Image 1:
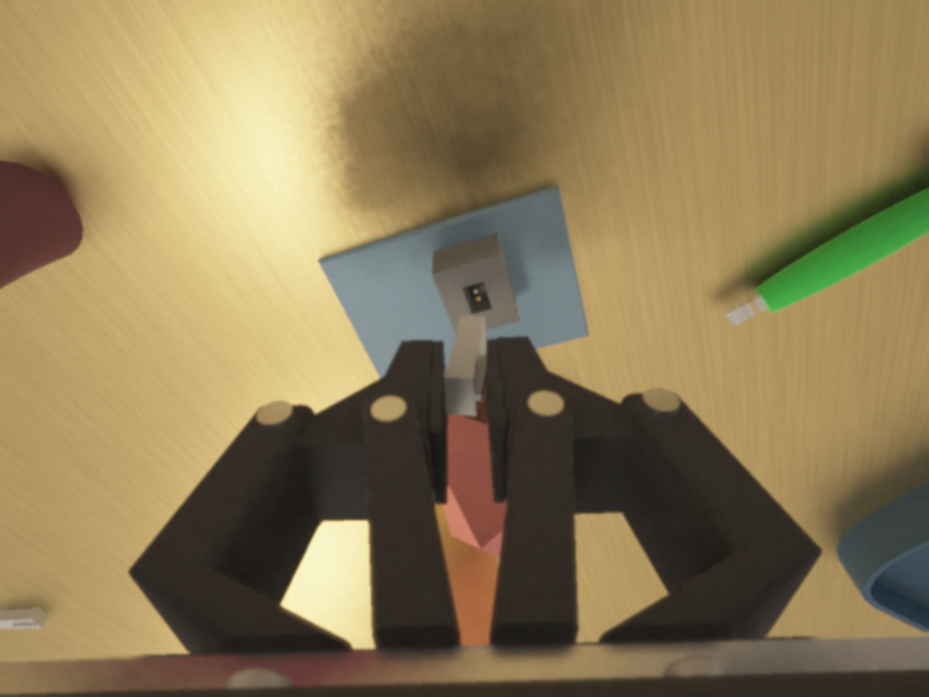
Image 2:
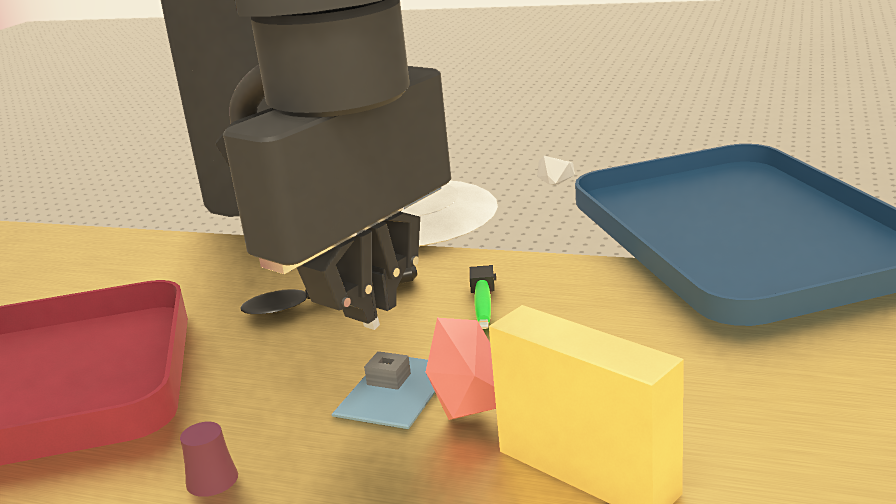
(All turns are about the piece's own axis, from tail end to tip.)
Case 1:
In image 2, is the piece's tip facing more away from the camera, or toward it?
away
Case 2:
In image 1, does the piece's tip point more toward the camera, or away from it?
away
